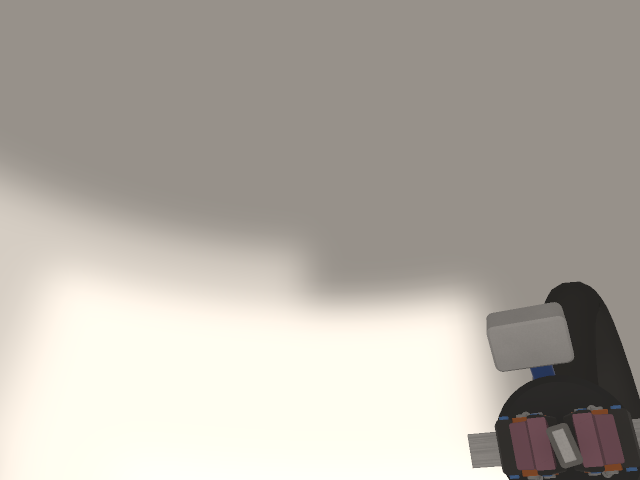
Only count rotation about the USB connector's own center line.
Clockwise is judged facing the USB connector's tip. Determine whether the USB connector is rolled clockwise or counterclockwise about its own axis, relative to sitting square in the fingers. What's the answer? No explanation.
Counterclockwise
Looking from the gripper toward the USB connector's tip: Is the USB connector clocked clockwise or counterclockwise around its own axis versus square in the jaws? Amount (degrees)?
Clockwise, 12°
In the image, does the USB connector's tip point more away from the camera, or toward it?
Toward
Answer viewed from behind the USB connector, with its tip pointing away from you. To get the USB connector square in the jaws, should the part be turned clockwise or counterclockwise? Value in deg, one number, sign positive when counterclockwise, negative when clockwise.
+12
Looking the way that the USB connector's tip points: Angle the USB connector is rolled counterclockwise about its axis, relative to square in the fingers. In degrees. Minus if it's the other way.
-12
